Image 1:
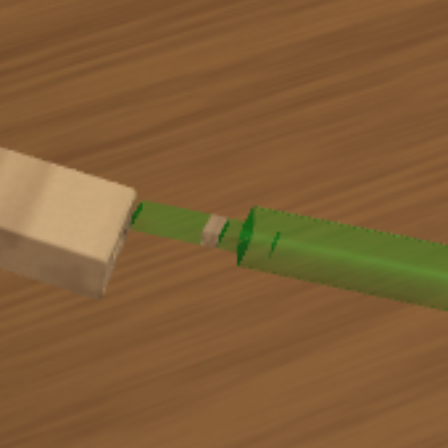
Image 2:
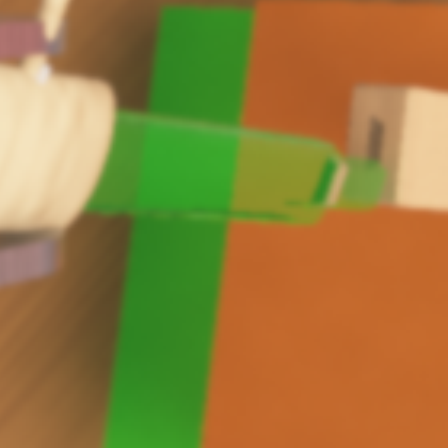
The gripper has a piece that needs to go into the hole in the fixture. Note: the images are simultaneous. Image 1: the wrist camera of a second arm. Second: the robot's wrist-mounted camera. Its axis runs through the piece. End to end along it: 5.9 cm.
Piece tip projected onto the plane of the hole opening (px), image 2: [380, 188]
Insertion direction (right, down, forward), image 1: [-0.92, -0.29, 0.26]
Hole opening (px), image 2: [374, 143]
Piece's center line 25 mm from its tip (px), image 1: [380, 263]
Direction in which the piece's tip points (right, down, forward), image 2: [0.39, 0.20, 0.90]

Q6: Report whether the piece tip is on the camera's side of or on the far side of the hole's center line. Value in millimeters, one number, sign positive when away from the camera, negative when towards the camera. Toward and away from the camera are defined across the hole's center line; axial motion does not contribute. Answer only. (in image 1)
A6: 1.5

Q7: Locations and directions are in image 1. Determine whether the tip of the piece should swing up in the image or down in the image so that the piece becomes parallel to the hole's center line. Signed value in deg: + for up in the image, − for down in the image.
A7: 5.5

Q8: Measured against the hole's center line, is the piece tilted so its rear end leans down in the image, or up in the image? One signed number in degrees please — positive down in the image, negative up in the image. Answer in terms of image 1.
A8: -5.5
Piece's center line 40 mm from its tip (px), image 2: [103, 159]

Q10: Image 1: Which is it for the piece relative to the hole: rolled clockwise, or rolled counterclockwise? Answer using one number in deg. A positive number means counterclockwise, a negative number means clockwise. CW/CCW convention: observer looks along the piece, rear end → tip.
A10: -15.5
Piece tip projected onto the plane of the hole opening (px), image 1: [131, 211]
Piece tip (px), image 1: [136, 213]
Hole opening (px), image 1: [119, 245]
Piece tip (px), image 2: [376, 187]

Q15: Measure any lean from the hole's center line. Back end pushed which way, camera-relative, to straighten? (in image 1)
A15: Away from the camera.

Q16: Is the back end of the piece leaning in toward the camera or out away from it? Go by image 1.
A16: toward

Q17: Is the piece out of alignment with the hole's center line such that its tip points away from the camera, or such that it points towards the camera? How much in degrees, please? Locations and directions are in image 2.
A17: Away, 9.6 deg

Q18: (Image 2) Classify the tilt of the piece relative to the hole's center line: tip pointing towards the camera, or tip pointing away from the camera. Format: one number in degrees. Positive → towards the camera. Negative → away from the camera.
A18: -9.6
